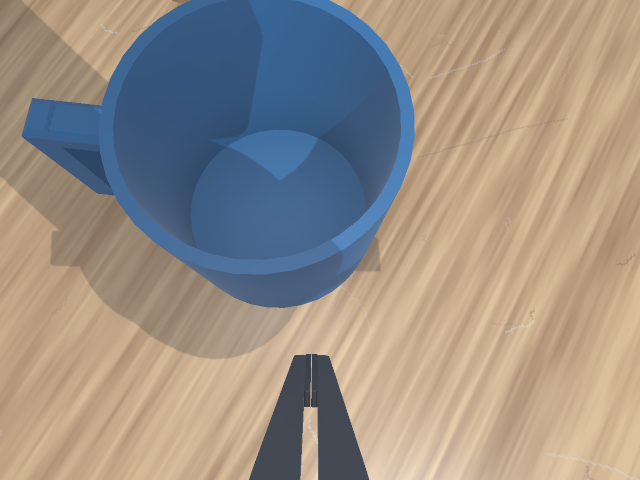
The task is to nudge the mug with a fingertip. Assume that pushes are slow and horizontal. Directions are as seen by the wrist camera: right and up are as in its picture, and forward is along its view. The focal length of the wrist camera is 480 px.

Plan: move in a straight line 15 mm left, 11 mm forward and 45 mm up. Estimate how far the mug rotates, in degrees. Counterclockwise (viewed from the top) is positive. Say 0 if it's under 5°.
0

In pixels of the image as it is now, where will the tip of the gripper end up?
[264, 205]

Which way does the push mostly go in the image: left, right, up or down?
up

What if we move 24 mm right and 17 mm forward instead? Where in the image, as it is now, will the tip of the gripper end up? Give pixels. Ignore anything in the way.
[385, 347]

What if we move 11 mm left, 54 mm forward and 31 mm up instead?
[285, 249]

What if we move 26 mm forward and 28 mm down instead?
[312, 424]
